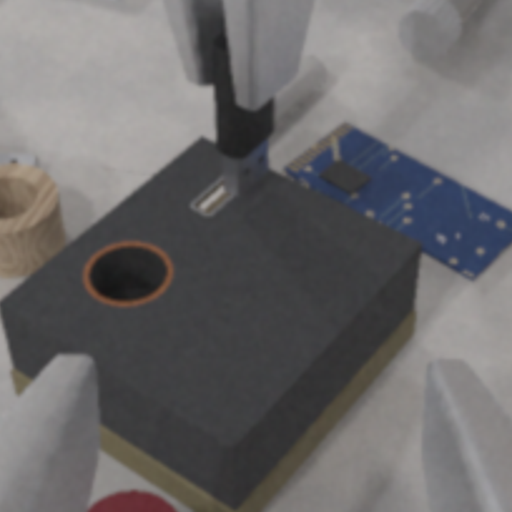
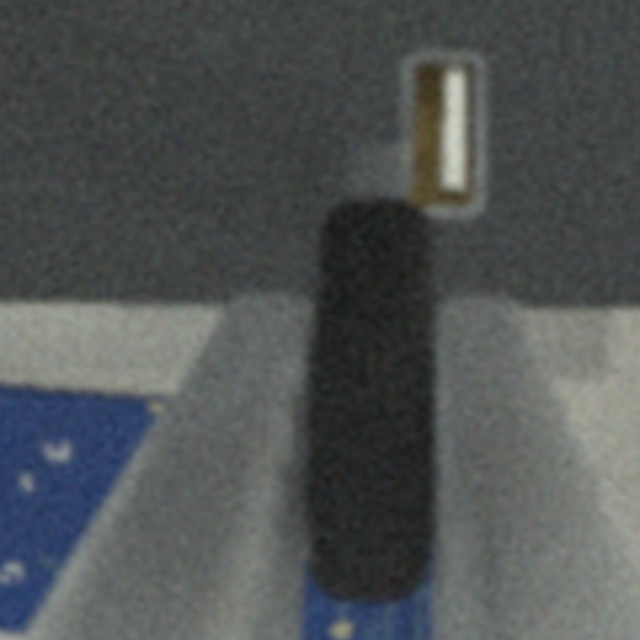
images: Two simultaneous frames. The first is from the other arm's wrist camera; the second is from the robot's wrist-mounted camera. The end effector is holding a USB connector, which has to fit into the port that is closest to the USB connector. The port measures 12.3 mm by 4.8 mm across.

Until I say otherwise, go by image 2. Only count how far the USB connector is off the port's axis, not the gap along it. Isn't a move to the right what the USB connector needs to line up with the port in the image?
Yes
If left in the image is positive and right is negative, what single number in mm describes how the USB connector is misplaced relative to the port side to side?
+4.7 mm
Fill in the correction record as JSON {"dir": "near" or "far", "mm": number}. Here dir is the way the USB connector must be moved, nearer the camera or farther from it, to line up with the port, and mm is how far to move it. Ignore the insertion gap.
{"dir": "near", "mm": 5.0}
